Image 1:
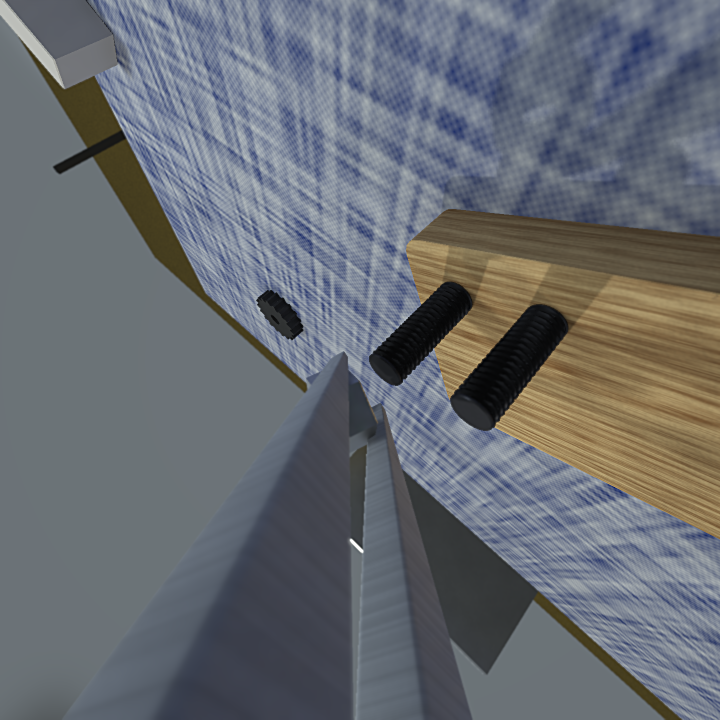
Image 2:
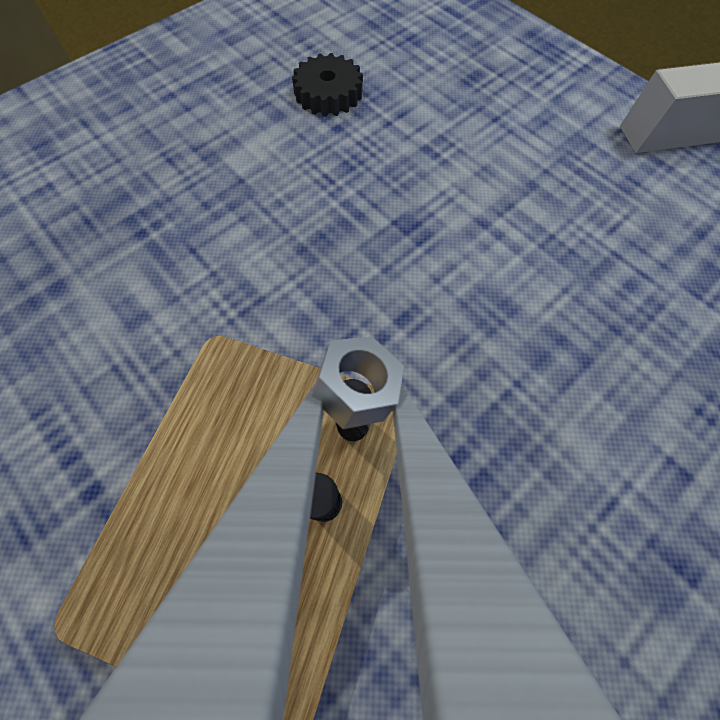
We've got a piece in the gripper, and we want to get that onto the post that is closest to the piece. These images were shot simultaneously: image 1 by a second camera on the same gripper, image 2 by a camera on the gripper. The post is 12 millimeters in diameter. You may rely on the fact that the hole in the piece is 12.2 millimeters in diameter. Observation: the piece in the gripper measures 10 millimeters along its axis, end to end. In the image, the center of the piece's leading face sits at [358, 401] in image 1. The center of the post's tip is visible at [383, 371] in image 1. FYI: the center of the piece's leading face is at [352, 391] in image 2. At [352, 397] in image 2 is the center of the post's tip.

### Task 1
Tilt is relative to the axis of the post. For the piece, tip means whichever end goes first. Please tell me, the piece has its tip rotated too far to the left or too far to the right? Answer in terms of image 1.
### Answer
Too far to the right.
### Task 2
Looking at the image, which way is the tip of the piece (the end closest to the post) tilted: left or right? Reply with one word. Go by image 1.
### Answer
right
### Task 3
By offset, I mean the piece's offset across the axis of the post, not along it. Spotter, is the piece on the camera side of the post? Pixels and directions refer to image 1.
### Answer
Yes
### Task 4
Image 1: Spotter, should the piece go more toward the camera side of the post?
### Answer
No
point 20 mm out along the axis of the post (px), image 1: [333, 422]
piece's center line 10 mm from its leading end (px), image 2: [363, 371]
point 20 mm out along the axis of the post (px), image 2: [351, 373]
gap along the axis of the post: 11.6 mm
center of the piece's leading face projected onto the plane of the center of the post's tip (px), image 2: [352, 404]
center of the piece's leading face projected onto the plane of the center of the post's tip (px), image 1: [387, 371]
